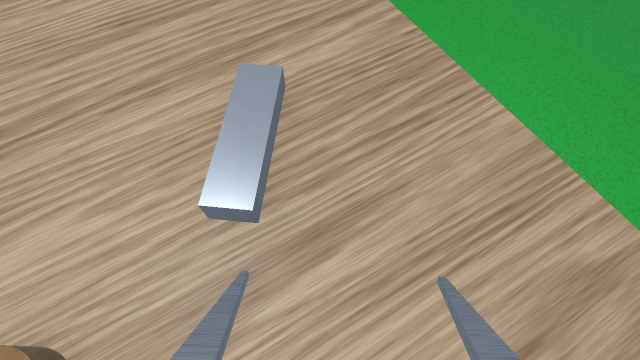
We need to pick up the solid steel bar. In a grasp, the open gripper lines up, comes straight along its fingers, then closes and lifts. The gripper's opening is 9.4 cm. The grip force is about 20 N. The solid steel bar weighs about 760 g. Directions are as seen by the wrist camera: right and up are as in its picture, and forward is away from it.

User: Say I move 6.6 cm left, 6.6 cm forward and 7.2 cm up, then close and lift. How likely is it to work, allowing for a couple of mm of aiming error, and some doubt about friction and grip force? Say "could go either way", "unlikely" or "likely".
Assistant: could go either way

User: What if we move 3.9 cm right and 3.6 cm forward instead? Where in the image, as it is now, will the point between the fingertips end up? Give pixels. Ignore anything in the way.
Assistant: (403, 259)

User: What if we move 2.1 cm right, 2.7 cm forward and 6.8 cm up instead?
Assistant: (375, 145)

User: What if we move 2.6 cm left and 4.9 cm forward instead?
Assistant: (296, 254)

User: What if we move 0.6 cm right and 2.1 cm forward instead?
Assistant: (350, 265)

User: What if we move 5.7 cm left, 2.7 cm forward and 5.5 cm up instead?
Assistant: (240, 167)

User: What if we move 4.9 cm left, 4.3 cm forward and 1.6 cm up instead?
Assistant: (259, 231)
